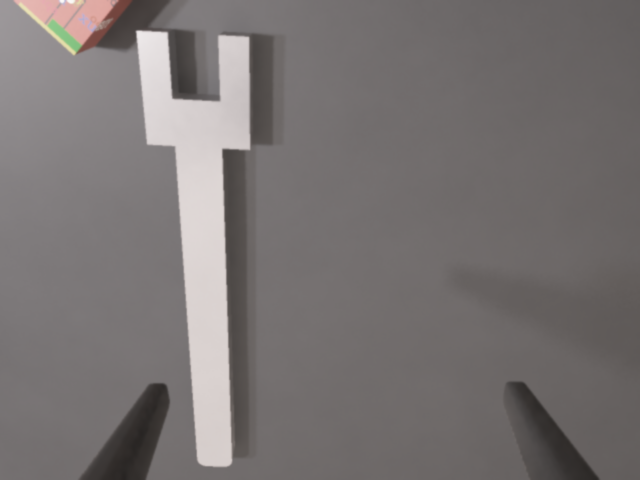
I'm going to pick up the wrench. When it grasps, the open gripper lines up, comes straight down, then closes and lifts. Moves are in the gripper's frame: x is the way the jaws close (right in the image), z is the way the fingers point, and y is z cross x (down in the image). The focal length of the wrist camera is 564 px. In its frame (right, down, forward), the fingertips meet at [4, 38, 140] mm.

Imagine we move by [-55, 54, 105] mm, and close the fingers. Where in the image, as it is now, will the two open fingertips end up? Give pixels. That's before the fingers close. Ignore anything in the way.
[124, 326] and [304, 325]

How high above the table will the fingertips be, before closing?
6 mm

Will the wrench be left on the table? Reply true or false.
false
